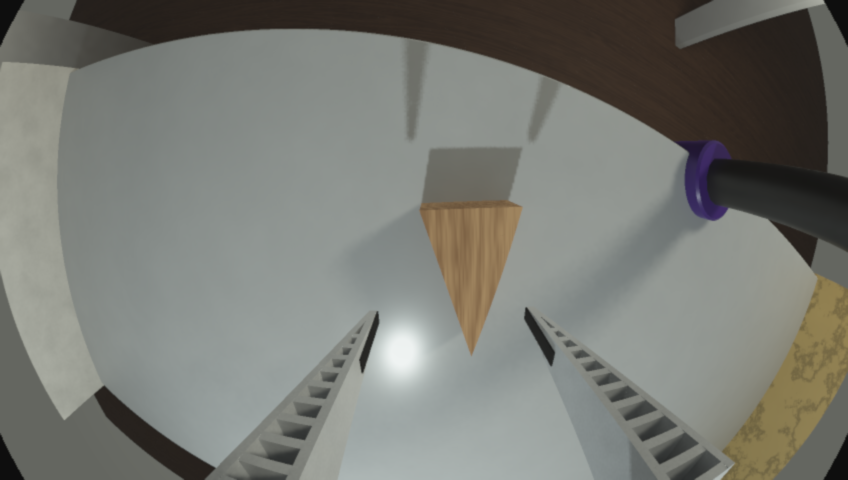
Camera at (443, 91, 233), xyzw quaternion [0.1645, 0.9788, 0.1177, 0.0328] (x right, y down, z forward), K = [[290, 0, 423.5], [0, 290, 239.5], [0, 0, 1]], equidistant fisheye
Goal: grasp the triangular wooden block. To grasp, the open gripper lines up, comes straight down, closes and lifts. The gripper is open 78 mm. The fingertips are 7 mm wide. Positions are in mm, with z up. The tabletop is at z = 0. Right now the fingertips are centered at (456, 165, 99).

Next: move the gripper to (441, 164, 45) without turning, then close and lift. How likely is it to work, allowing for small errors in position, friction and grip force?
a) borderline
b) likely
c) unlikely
c

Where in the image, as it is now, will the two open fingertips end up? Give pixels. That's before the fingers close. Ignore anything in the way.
(412, 271) and (522, 268)

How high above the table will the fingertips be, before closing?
45 mm

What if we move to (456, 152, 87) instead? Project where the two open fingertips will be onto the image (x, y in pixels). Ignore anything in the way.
(373, 286) and (513, 283)

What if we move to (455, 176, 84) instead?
(392, 318) and (523, 314)

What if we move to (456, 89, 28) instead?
(358, 175) and (468, 172)

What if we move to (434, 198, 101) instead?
(438, 356) and (569, 346)

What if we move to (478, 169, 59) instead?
(362, 300) and (478, 299)

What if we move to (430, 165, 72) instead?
(426, 283) and (550, 279)

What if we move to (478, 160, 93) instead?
(341, 313) and (482, 313)

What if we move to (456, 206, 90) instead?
(407, 364) and (531, 358)
